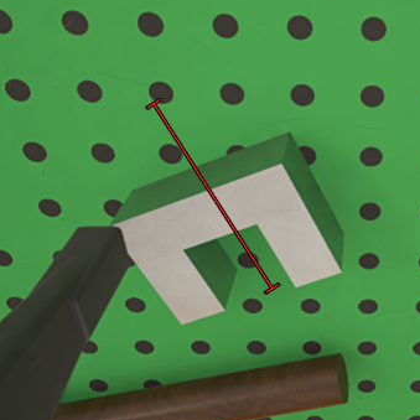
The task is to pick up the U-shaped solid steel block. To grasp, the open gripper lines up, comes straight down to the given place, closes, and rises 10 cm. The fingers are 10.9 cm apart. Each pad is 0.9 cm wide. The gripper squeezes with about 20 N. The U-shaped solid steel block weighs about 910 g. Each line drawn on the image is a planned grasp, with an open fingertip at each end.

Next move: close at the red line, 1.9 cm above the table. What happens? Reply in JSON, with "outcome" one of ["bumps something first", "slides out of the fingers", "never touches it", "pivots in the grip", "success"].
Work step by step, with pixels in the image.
Open fingertips: (153, 103) and (272, 288)
Way in: clear.
The fingers overlap it by 1.1 cm from their tips.
Width at the pads: 2.3 cm
Once gripped, the pads press on it head-on.
Weight: about 910 g
Center of mass: (230, 223), 1.6 cm horizontally from the middle of where it's gripped
The pads can hold that.
Answer: {"outcome": "success"}
